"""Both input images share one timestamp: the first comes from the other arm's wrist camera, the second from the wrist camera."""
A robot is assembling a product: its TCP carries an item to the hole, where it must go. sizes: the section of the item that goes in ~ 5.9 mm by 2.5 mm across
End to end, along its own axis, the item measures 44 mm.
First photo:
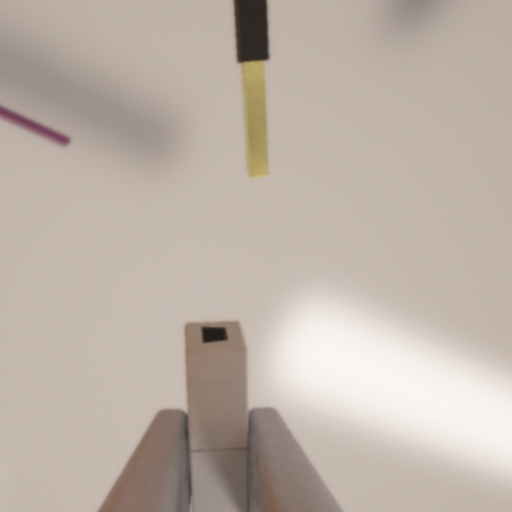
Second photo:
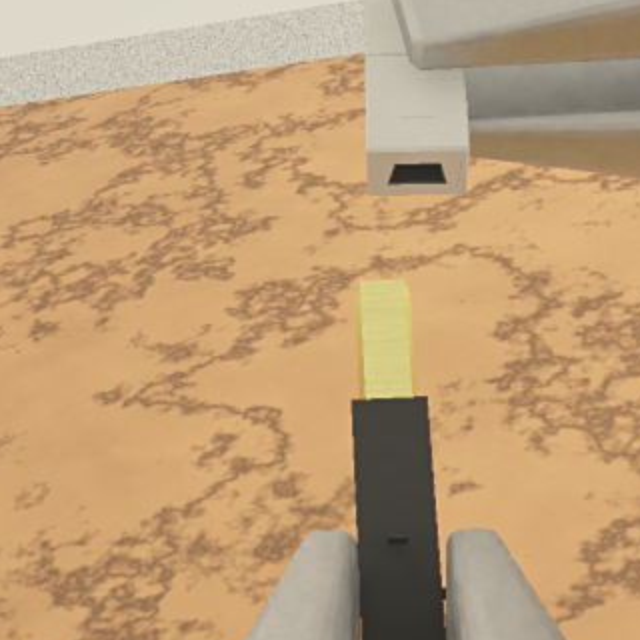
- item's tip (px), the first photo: x=257, y=174
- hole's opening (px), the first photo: x=214, y=334
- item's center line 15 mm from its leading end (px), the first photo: x=252, y=54
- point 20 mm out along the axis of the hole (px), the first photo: x=210, y=190
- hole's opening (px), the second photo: x=417, y=173
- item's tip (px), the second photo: x=382, y=286
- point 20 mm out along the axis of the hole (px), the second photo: x=423, y=311
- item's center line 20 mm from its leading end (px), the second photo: x=392, y=458
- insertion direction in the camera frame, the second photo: [-0.02, -0.89, 0.45]
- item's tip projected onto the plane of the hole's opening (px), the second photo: x=378, y=134
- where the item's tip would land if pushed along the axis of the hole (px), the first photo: x=257, y=322
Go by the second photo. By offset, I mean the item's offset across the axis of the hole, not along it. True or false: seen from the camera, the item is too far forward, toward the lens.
True
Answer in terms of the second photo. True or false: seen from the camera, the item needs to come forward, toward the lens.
False
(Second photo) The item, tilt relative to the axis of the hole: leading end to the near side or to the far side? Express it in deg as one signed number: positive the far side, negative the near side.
-3
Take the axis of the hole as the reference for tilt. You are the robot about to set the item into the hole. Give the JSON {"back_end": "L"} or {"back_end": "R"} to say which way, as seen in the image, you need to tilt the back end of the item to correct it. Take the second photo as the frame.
{"back_end": "L"}
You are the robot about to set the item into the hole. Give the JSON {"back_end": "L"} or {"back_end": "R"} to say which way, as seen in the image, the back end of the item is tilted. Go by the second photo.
{"back_end": "R"}
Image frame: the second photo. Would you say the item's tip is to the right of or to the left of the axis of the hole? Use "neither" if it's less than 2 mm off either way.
left
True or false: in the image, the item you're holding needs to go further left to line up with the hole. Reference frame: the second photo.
False
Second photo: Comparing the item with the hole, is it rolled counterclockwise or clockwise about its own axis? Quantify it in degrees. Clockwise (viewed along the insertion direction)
0°
